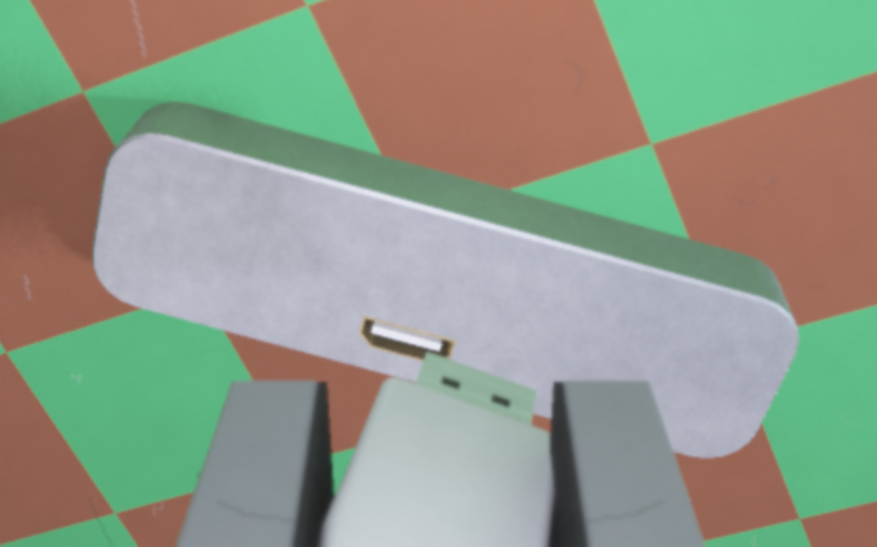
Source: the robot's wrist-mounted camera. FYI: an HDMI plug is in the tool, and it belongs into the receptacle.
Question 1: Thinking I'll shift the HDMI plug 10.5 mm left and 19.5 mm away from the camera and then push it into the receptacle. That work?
No. Tilt the HDMI plug's back end 8° right and 5° away from the camera, pivoting on its tip. Then make that move, and slide it straight in.
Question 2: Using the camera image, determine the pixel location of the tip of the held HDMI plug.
[477, 384]
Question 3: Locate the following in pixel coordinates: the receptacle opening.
[405, 341]
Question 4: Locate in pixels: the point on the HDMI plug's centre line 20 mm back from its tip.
[444, 509]
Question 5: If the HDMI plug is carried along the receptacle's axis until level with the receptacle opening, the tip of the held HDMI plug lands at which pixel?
[485, 247]
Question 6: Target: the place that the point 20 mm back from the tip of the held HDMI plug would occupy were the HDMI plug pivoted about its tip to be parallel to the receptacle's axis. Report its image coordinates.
[468, 528]
